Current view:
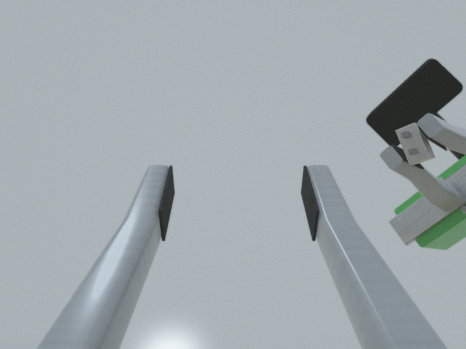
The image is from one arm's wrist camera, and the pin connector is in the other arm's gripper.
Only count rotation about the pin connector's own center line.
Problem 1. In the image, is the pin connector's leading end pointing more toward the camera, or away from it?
Toward
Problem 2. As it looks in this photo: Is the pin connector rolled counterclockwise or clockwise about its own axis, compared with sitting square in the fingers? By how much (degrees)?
Clockwise, 20°
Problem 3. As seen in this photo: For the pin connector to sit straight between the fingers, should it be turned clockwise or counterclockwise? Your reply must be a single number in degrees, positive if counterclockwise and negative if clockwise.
20
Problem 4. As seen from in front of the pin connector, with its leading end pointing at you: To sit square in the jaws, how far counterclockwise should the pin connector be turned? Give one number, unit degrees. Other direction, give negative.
20
